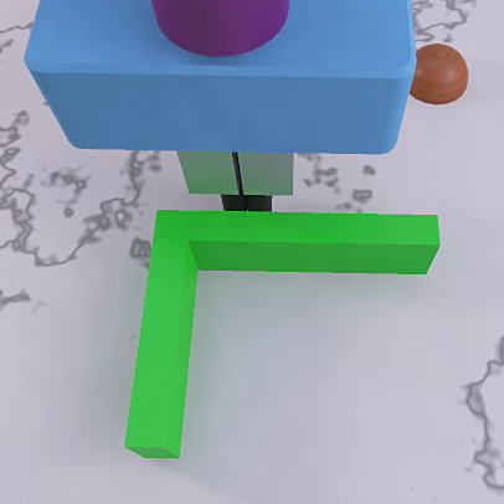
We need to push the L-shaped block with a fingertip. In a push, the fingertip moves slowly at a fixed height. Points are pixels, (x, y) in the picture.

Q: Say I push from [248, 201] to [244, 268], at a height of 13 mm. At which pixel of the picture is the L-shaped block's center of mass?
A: [245, 284]

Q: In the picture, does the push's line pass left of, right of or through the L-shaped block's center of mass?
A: Through it

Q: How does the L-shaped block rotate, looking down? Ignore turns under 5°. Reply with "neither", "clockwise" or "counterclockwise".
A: neither
